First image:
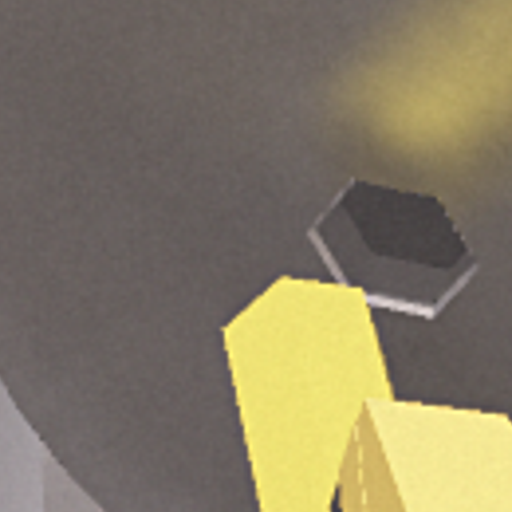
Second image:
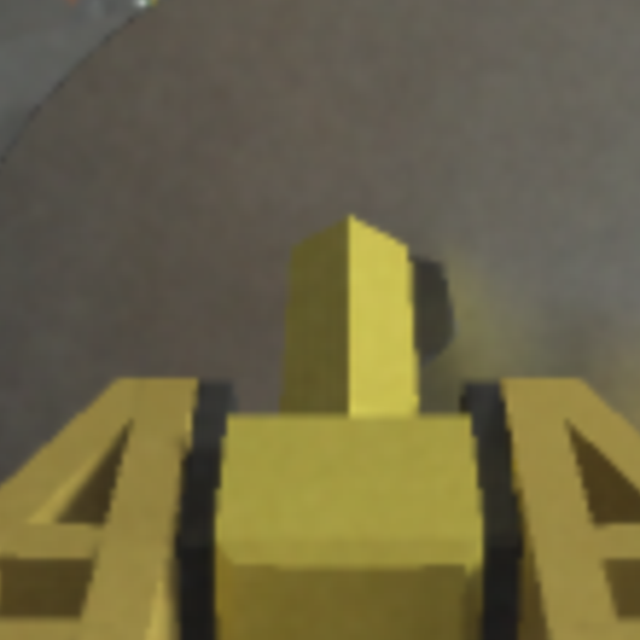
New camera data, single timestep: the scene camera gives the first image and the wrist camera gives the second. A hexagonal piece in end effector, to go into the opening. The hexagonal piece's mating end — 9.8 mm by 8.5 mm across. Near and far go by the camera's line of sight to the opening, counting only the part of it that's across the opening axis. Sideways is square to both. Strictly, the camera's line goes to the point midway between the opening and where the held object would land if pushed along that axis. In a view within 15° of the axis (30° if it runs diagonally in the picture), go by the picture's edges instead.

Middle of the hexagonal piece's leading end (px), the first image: [302, 338]
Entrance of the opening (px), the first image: [392, 249]
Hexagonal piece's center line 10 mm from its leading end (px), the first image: [327, 442]
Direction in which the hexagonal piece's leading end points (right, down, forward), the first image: [-0.23, -0.57, 0.79]
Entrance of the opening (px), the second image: [391, 313]
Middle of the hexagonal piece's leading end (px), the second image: [349, 277]
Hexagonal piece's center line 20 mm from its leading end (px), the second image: [349, 402]
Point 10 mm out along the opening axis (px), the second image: [367, 314]
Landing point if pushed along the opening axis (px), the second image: [369, 278]
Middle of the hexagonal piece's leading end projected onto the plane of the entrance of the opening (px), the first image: [345, 252]
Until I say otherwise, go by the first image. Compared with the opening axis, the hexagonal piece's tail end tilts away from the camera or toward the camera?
Toward
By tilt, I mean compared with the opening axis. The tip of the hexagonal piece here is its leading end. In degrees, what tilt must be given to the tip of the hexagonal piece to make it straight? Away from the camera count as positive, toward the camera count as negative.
-13.3°
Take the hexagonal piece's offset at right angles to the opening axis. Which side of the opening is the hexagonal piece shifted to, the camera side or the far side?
The far side, 2.0 mm.
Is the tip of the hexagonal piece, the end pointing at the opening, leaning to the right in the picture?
No
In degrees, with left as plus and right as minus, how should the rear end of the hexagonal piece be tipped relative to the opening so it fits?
+22.8°
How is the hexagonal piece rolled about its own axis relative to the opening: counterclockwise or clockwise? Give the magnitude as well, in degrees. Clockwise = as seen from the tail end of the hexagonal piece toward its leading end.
14.4° clockwise
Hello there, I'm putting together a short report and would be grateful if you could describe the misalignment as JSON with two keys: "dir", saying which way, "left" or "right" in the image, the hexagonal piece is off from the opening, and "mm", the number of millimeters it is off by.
{"dir": "left", "mm": 2.5}
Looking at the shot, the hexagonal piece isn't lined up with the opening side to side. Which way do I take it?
Right
